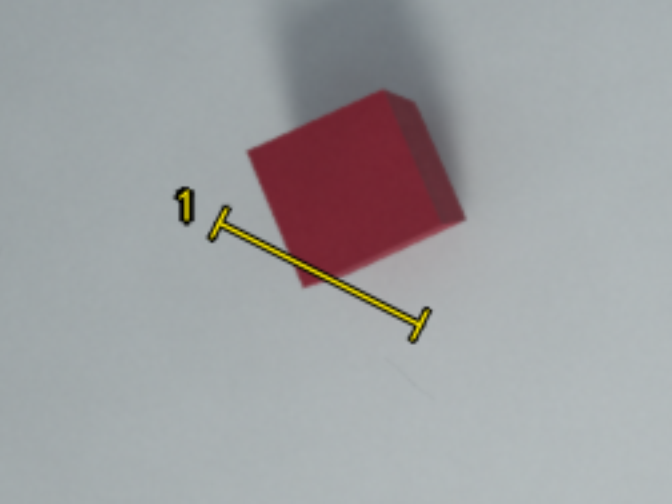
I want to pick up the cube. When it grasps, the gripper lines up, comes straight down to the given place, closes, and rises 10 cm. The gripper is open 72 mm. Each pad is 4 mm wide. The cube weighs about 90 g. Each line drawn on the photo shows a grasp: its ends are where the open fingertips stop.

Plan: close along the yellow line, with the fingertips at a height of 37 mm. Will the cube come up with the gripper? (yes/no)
no
